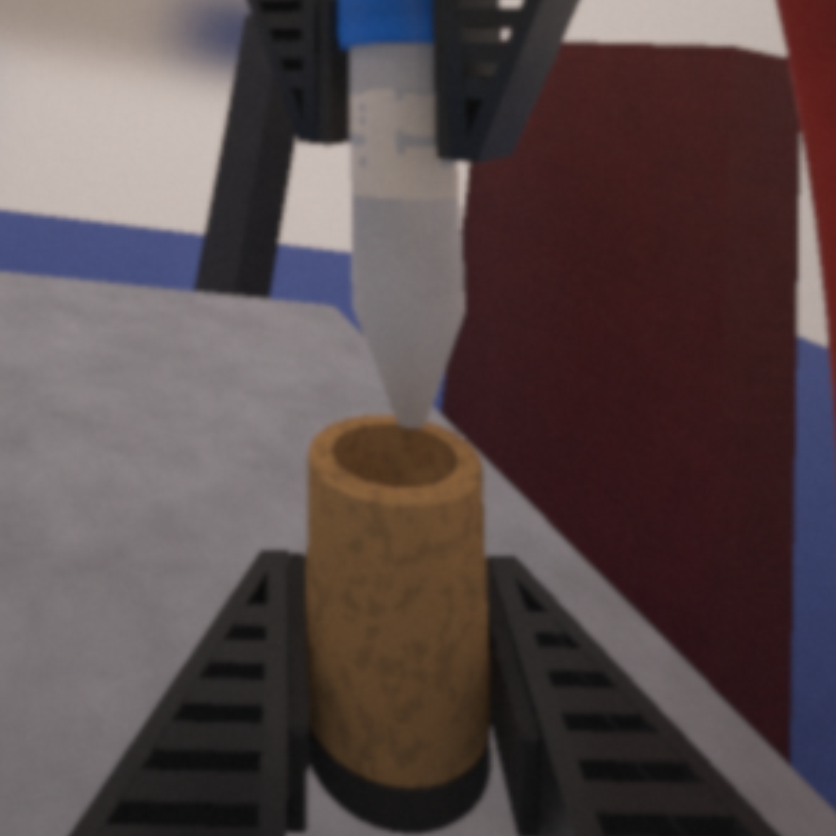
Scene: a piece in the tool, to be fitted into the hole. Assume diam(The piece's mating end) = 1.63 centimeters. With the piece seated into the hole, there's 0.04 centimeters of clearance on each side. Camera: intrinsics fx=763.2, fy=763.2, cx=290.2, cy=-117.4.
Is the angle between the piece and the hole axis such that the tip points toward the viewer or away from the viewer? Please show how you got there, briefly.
If it were straight, the piece would be seen about 68° from end-on
It's seen about 72° from end-on
Its rear end leans 72 - 68 = 4° away from the viewer, so its tip points toward the viewer
So: Toward
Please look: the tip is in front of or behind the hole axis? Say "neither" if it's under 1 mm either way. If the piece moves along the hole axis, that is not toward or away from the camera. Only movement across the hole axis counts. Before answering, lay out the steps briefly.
Tip at [411, 422], hole at [394, 453]
Gap along the axis ≈ 2.5 mm
Pushed straight in, it lands at [411, 442]
Its miss has a component of 12.2 px away from the viewer
Scale that way ≈ 3.59 px/mm
Offset = 12.2 / 3.59 = 3.4 mm
So: Behind
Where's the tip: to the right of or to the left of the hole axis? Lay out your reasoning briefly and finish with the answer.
Tip at [411, 422], hole at [394, 453]
Gap along the axis ≈ 2.5 mm
Pushed straight in, it lands at [411, 442]
Its miss has a component of 17.7 px to the right
Scale that way ≈ 7.33 px/mm
Offset = 17.7 / 7.33 = 2.4 mm
So: Right
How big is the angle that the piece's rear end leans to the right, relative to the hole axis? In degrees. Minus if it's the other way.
-1
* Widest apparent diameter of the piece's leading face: 29 px
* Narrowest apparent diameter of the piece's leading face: 11 px
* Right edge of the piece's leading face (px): [426, 423]
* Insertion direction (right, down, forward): [-0.02, 0.98, -0.22]
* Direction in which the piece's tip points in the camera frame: [-0.01, 0.96, -0.29]
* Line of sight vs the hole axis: 66 deg
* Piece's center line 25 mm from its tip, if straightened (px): [409, 232]
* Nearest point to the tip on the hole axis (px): [394, 432]
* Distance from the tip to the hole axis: 4.2 mm
